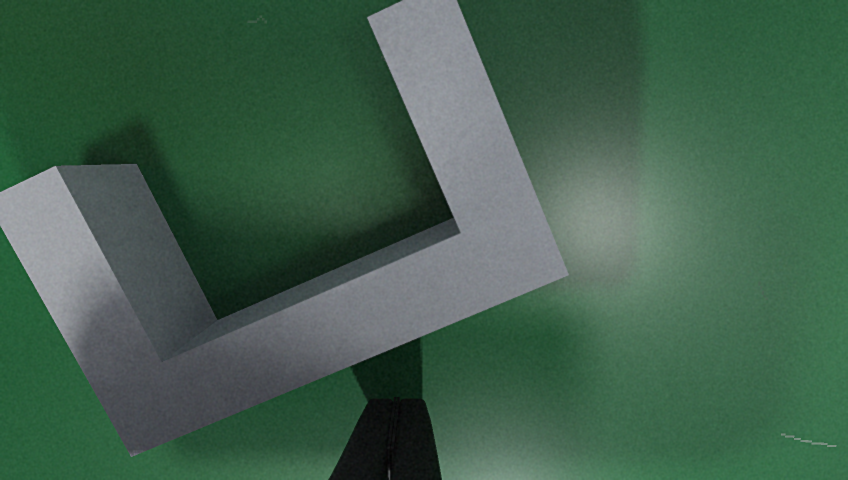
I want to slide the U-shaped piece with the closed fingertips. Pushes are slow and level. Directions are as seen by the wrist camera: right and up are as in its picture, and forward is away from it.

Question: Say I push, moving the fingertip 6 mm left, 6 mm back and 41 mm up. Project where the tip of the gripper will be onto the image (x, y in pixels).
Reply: [371, 253]

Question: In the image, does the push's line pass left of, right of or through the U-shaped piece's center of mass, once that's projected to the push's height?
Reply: Right of it

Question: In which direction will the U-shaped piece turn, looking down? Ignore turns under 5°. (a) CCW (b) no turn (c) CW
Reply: a

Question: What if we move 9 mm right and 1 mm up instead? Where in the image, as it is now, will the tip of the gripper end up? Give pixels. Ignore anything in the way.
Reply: [433, 410]

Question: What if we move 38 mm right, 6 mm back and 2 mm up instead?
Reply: [553, 415]

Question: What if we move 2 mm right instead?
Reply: [404, 414]
